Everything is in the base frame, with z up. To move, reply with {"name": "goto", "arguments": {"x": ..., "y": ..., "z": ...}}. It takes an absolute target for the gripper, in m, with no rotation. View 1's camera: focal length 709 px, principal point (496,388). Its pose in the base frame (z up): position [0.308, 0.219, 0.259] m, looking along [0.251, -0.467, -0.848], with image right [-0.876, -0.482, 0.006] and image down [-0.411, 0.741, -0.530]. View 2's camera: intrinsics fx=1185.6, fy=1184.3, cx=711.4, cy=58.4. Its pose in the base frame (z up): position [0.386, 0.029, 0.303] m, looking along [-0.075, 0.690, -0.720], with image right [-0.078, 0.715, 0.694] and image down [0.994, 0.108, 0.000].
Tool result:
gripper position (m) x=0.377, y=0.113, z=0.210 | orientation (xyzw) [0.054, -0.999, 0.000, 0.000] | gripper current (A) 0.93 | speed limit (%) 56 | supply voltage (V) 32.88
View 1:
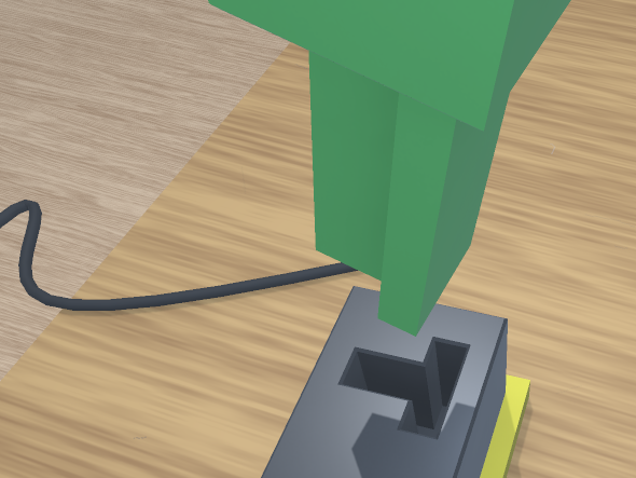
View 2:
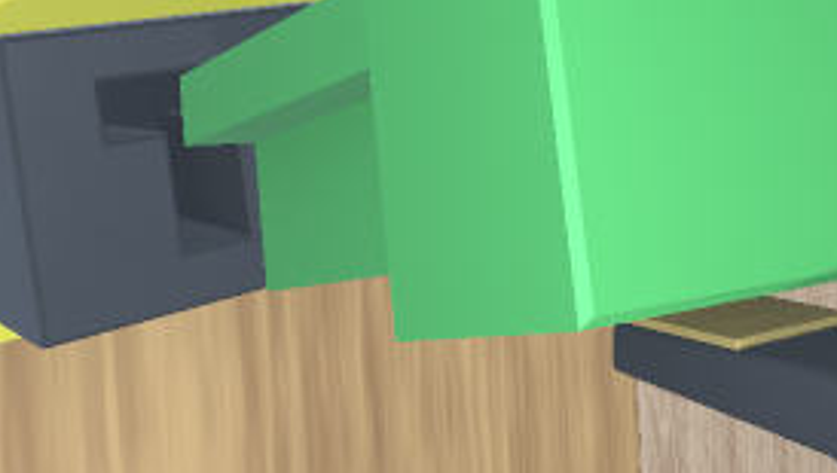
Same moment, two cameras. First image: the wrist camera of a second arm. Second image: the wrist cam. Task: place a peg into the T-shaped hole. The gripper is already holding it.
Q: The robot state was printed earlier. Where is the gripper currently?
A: x=0.377, y=0.113, z=0.210
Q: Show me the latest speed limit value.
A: 56%
